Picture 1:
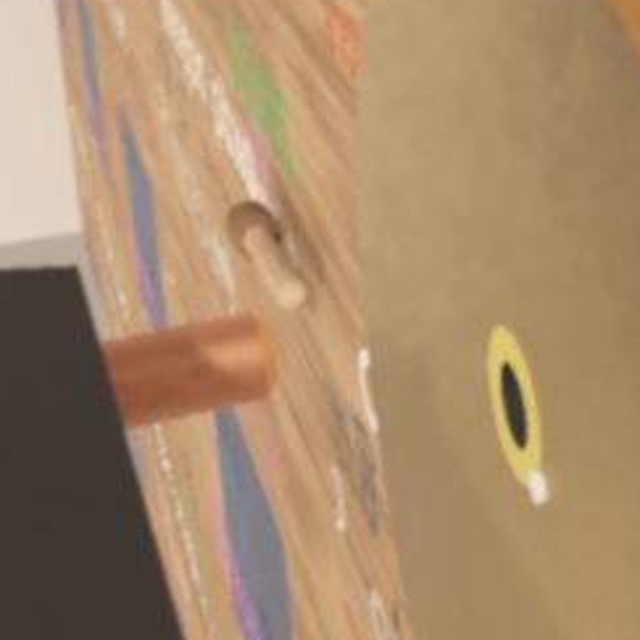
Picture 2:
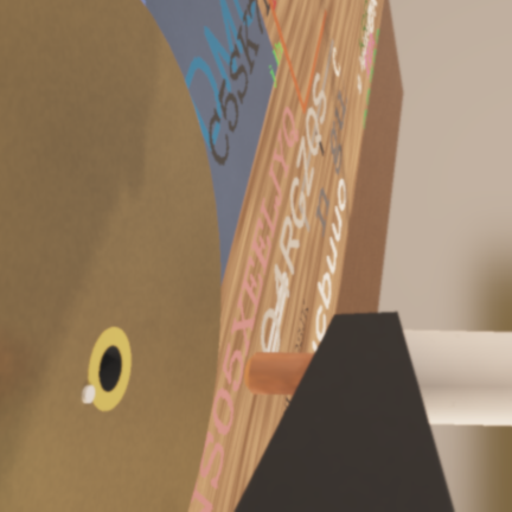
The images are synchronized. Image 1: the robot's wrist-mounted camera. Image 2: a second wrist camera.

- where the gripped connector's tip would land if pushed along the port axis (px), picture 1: (500, 311)
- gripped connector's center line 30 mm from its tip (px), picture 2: (476, 377)
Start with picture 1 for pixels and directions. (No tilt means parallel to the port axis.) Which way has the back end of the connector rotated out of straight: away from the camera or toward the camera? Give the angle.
Toward the camera, 1.6°
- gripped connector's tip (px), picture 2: (249, 372)
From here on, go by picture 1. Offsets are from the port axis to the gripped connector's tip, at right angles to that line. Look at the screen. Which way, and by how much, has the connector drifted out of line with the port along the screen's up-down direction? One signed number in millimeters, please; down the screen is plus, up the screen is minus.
-6 mm
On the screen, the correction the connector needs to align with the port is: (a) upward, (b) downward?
(b) downward
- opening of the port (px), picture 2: (110, 368)
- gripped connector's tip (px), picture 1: (269, 352)
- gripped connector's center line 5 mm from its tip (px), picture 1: (190, 369)
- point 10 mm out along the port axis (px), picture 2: (192, 367)
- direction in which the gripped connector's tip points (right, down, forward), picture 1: [0.95, -0.15, 0.27]
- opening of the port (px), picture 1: (514, 405)
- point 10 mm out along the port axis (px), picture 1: (363, 434)
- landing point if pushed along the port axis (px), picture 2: (133, 373)
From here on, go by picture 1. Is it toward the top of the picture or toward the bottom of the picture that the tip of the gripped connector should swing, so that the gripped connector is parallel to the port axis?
down
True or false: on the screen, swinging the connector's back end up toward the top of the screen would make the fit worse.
False
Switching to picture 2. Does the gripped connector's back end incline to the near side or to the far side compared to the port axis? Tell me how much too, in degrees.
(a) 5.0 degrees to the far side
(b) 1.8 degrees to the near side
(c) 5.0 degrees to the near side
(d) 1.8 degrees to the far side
b
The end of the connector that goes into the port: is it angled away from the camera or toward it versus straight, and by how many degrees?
Away from the camera, 1.8°
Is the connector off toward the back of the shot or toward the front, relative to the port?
Toward the back
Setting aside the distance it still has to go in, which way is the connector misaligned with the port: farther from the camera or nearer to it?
Farther
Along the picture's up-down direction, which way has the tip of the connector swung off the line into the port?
Upward
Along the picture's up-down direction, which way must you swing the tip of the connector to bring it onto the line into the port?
Downward
